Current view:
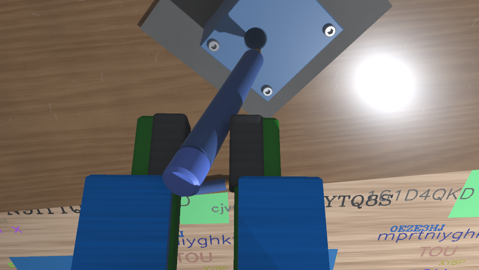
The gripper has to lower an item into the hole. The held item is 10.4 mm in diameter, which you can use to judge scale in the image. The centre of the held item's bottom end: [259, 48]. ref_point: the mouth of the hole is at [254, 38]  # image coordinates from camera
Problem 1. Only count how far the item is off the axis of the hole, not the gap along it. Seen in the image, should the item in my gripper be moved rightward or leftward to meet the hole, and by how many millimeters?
Leftward, 1.3 mm
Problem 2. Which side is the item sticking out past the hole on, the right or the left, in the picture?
right
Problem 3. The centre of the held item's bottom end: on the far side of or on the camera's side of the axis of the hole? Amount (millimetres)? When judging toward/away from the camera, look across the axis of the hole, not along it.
far side, 3.5 mm
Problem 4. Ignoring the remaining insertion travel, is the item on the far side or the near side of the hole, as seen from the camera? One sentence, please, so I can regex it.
It is on the far side.
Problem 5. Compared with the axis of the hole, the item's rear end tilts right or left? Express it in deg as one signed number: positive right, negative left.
-15
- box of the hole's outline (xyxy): [244, 27, 265, 49]
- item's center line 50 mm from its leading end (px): [233, 92]
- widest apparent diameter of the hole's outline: 22 px
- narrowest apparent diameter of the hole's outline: 21 px
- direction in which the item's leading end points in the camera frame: [0.25, -0.55, 0.79]
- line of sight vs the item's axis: 22°
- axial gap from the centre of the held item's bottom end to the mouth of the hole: 6.4 mm
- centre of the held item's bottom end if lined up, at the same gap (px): [255, 42]
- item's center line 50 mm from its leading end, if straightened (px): [268, 92]
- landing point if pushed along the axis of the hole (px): [258, 44]
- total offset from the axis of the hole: 3.7 mm
